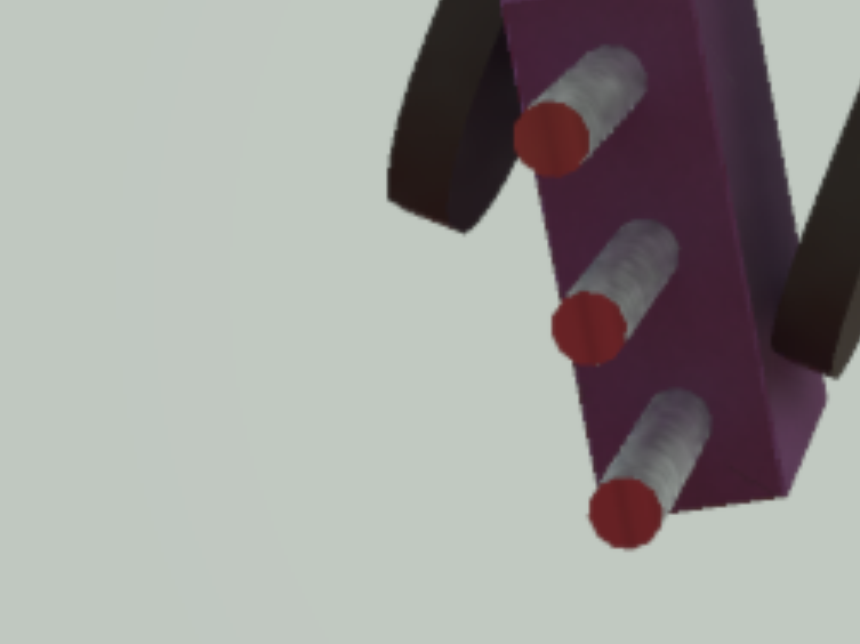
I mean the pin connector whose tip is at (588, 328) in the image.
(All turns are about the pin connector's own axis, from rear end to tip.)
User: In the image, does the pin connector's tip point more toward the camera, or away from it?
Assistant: toward
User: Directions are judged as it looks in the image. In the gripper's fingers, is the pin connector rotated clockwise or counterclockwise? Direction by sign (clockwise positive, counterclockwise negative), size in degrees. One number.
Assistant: -29.3
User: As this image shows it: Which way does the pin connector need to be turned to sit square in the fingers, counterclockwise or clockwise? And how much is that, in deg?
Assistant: 29.3° clockwise
